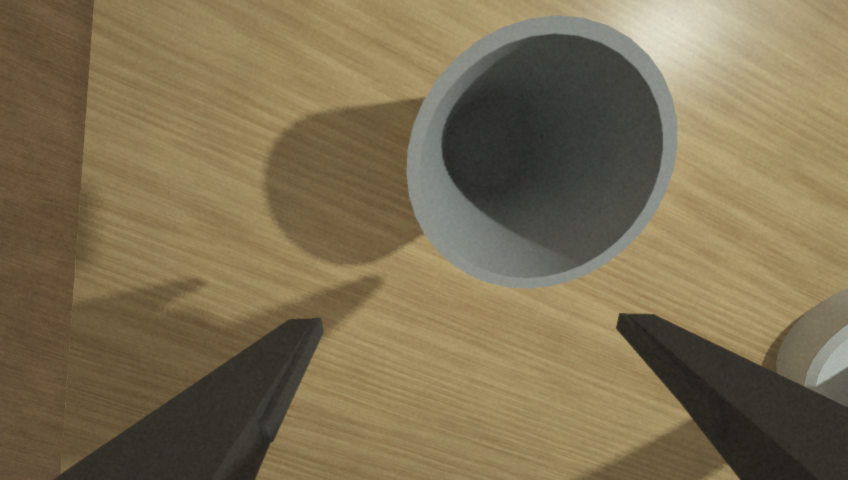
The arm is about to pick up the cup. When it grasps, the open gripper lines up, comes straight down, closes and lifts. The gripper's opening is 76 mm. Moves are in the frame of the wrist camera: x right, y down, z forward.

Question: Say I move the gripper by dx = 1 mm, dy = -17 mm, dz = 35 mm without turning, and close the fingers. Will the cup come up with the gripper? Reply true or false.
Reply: false

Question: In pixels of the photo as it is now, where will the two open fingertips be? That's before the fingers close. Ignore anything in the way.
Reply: [355, 254] and [564, 251]

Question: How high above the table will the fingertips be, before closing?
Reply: 57 mm

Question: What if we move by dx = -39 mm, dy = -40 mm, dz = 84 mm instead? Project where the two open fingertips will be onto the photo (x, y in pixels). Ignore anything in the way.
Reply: [296, 205] and [445, 202]

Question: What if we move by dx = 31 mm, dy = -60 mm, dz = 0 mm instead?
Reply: [443, 95] and [738, 87]

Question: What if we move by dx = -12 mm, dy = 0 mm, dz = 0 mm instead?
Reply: [275, 324] and [568, 320]

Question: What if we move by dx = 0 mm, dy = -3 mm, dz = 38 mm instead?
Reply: [353, 290] and [558, 287]

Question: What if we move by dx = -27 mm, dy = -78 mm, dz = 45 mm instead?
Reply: [288, 98] and [481, 94]

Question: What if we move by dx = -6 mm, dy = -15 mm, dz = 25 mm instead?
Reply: [325, 262] and [554, 258]

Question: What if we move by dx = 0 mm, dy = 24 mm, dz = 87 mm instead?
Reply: [373, 328] and [520, 326]
